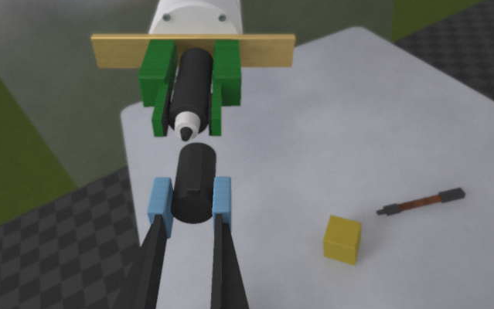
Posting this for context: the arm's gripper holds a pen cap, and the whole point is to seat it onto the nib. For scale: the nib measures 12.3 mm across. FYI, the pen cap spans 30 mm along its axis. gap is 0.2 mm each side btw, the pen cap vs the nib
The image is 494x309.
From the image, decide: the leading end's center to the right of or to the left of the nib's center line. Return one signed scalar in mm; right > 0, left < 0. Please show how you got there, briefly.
Leading end at [198, 155], nib at [185, 138]
Gap along the axis ≈ 11.1 mm
Pushed straight on, it lands at [199, 138]
Its miss has a component of 14.4 px right
Scale that way ≈ 2.15 px/mm
Offset = 14.4 / 2.15 = 6.7 mm
Answer: 6.7
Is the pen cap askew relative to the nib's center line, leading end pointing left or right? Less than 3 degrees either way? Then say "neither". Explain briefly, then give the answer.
Leading end at [198, 155]
20 mm back along its center line: [194, 190]
If it were straight, that would be at [194, 191]
The difference has a component of 0.2 px right
At about 2.52 px/mm, that's 0.2 / 2.52 = 0.1 mm
Its tail end leans asin(0.1 / 20) = 0° that way
Answer: neither
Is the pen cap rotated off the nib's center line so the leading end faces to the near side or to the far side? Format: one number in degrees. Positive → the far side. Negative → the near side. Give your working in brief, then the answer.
If it were straight, the pen cap would be seen about 45° from end-on
It's seen about 43° from end-on
Its tail end leans 45 - 43 = 2° to the near side, so its leading end points to the far side
Answer: 2
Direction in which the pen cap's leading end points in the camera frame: [-0.04, -0.59, 0.81]
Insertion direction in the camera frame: [-0.03, -0.61, 0.79]
